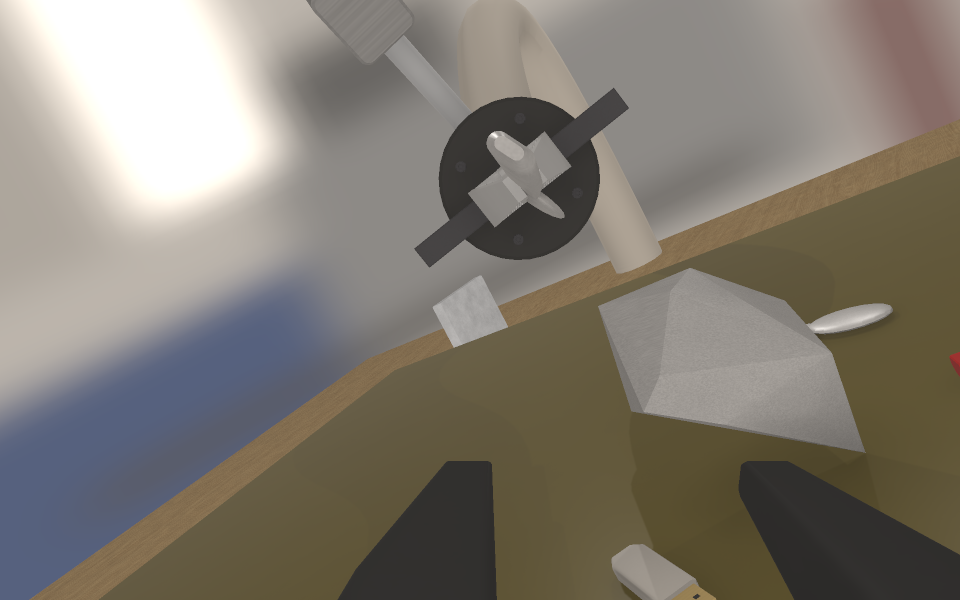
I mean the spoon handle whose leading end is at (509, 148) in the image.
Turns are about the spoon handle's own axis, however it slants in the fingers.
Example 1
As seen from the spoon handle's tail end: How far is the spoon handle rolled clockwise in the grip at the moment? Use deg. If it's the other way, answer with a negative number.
+18
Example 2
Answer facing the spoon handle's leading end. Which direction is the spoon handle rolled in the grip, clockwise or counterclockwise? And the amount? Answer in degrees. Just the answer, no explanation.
counterclockwise, 18°
